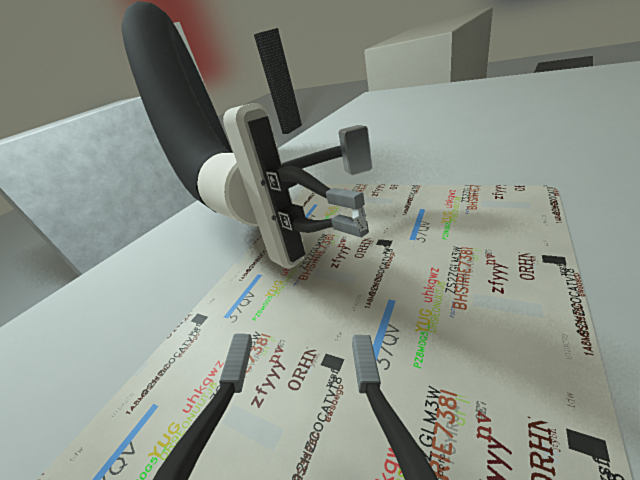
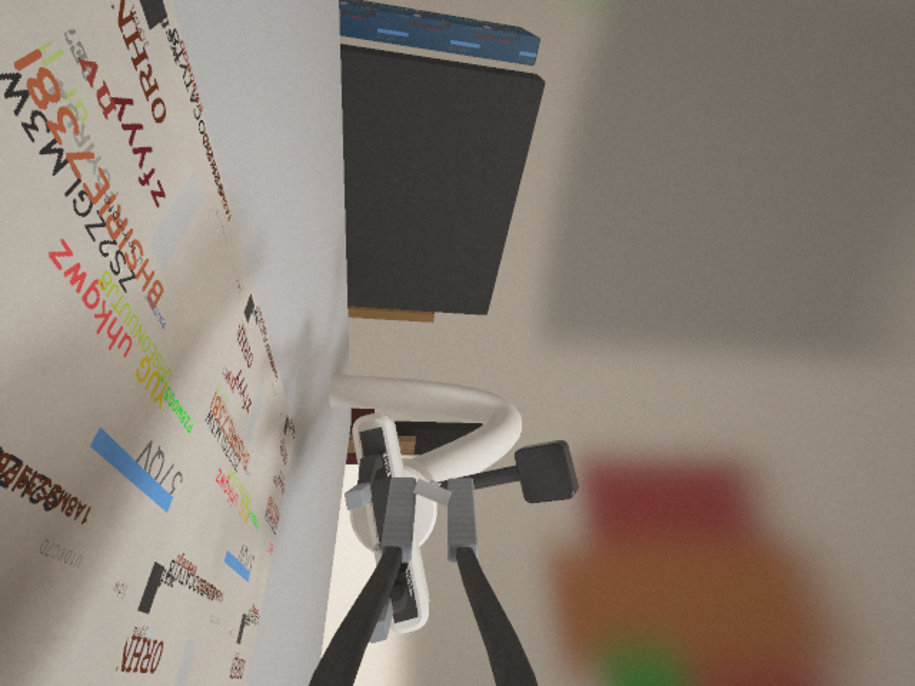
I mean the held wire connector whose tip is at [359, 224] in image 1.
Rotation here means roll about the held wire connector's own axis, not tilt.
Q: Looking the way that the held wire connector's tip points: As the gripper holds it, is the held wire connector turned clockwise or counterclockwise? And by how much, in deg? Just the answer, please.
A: 21° clockwise

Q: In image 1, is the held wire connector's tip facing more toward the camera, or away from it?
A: Toward
